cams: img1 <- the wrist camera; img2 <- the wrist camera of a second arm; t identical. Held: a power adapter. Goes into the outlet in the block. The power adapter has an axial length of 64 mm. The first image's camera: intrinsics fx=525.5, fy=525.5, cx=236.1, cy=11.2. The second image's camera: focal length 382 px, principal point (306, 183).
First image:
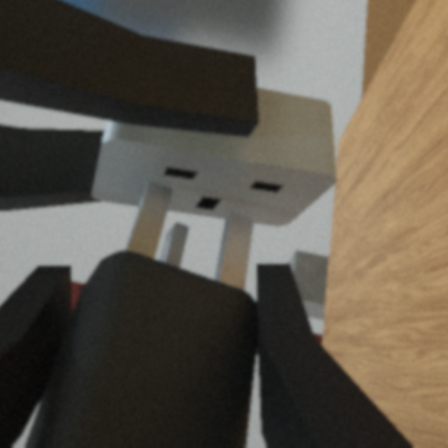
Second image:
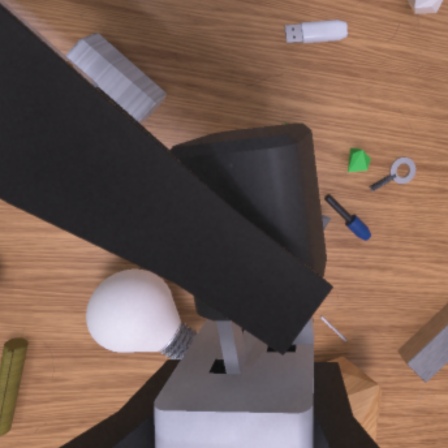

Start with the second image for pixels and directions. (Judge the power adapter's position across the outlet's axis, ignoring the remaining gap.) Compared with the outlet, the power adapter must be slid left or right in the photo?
Left
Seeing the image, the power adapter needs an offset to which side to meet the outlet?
The left
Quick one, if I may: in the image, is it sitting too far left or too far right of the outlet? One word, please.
right
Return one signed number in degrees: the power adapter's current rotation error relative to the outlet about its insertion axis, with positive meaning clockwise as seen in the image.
7
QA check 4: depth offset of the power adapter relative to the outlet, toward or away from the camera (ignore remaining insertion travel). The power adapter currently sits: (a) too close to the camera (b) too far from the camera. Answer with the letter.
a
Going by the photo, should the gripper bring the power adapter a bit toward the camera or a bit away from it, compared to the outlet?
A bit away from the camera, 6.1 mm.
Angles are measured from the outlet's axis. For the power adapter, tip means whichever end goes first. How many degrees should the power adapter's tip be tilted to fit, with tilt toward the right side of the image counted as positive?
-8°
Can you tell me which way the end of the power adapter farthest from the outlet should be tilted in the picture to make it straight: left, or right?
Right
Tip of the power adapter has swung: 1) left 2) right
2
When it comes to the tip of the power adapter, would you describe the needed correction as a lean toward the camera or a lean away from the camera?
Toward
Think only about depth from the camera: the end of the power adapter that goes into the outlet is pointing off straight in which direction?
Away from the camera
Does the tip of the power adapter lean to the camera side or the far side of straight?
It leans to the far side, by 8°.
